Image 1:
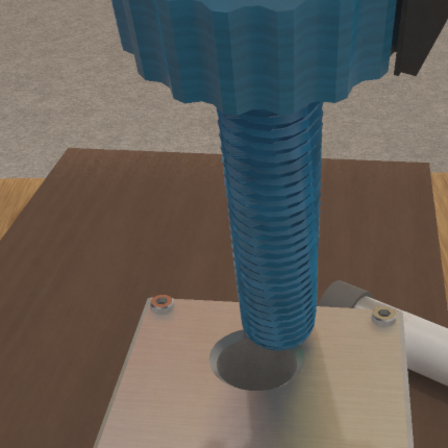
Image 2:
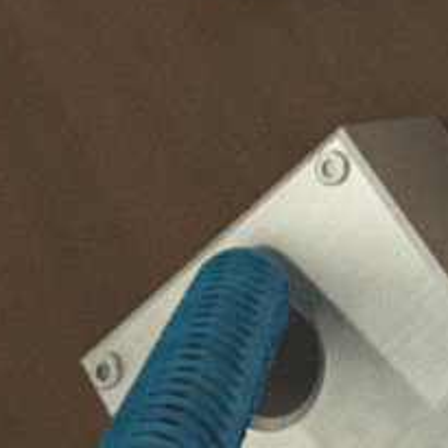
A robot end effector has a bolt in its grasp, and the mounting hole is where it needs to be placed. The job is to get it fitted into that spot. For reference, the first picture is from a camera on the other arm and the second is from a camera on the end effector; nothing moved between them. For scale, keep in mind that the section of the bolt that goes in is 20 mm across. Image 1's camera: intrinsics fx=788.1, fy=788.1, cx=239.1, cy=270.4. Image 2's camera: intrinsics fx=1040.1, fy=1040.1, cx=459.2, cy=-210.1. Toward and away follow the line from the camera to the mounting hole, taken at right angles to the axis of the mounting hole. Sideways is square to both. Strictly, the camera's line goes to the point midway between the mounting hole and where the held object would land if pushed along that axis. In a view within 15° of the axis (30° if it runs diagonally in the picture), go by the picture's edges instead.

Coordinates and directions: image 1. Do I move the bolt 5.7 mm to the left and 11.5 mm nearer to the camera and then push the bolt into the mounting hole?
Not yet. Tilt the bolt's tail end 21° further from the camera, pivoting on its tip. Then make that move, and push it straight in.
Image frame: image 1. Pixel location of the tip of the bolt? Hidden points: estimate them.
(278, 319)
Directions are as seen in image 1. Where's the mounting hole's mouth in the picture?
(256, 357)
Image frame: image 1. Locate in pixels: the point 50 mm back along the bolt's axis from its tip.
(273, 196)
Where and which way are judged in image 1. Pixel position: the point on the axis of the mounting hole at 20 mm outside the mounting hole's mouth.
(255, 294)
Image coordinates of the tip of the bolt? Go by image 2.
(242, 294)
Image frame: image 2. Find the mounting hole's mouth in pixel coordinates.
(266, 361)
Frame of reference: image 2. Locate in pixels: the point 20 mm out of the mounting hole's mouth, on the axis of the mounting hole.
(216, 390)
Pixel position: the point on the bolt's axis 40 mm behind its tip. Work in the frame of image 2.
(183, 421)
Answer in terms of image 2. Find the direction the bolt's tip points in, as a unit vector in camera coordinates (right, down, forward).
[0.02, -0.01, 1.00]
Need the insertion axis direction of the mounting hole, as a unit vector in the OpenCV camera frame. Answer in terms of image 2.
[0.26, 0.26, 0.93]
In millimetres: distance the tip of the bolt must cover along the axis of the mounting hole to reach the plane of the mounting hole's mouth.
3.4 mm
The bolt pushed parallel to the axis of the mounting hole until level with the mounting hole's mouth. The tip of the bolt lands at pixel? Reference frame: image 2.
(250, 291)
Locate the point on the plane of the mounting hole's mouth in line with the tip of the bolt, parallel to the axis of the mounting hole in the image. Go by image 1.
(278, 329)
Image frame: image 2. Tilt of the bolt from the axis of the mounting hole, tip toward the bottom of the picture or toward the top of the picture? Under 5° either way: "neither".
Up
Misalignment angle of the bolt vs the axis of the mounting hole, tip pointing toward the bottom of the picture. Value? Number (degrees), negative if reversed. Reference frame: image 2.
-20
